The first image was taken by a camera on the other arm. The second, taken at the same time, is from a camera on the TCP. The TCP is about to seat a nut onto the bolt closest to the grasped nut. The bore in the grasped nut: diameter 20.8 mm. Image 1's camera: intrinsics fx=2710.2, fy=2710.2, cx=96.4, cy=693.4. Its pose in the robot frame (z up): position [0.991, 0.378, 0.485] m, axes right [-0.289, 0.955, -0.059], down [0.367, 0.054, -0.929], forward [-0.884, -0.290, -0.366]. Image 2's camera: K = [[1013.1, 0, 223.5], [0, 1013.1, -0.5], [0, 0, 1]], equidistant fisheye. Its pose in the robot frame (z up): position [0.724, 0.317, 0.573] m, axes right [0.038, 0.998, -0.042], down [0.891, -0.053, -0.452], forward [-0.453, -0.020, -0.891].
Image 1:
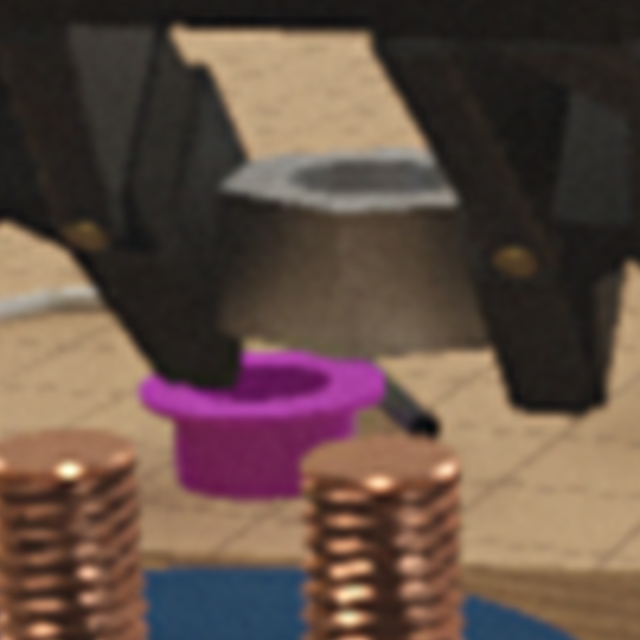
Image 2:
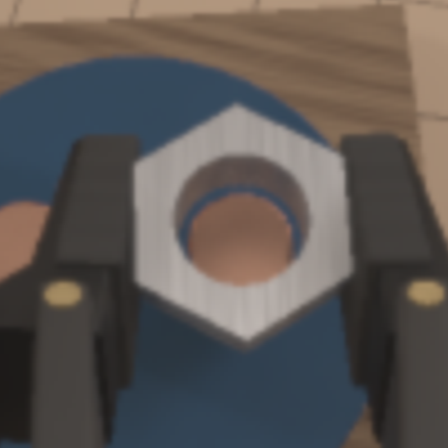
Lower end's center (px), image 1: [371, 322]
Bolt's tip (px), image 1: [380, 457]
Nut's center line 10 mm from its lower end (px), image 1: [373, 237]
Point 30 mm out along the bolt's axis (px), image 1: [375, 210]
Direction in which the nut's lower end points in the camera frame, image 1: [0.02, 0.93, 0.38]
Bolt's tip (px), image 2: [240, 243]
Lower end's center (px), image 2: [240, 244]
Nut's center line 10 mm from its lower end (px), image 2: [241, 229]
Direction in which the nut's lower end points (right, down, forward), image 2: [0.00, 0.45, 0.89]
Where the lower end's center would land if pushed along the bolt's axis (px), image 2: [242, 265]
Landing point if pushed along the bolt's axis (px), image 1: [374, 468]

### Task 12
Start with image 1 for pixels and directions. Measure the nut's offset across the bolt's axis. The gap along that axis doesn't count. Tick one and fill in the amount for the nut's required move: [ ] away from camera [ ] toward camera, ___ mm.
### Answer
Away from camera, 4.3 mm

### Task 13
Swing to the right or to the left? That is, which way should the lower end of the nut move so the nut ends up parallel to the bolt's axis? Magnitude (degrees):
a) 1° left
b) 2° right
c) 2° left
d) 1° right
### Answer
b

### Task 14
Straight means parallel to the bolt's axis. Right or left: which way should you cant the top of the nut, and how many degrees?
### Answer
Left, 2 degrees

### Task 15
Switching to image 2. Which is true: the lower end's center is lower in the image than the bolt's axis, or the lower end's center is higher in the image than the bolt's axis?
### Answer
Lower
